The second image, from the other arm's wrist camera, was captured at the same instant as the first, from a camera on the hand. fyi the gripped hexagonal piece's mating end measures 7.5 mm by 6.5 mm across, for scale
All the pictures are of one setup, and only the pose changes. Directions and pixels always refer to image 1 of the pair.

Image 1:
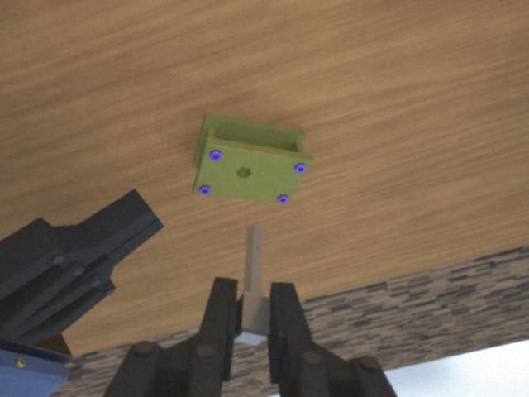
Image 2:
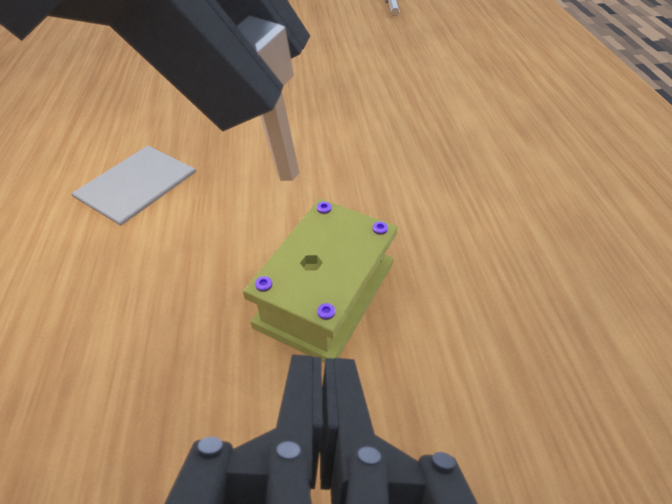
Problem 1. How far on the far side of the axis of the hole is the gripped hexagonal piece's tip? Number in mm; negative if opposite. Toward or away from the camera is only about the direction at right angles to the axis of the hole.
-6.0
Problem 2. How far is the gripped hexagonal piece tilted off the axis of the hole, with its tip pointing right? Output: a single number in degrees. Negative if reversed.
9

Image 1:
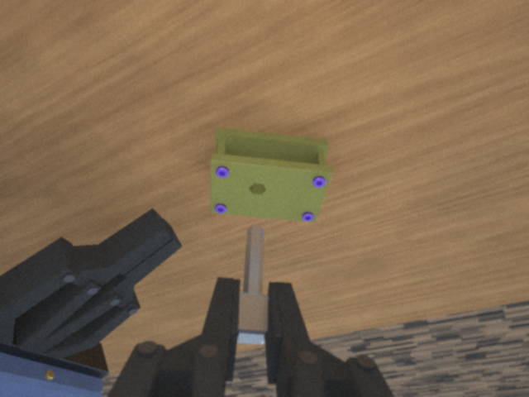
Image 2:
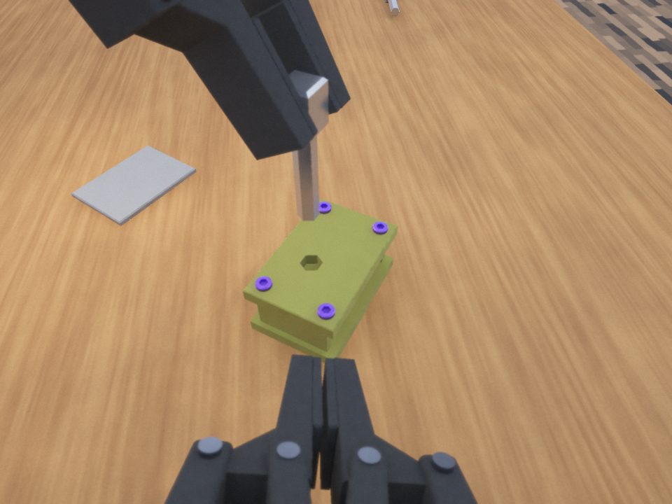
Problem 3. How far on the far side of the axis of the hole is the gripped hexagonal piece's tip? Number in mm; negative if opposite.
0.0
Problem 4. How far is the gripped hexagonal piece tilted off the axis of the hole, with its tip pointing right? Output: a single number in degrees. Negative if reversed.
0
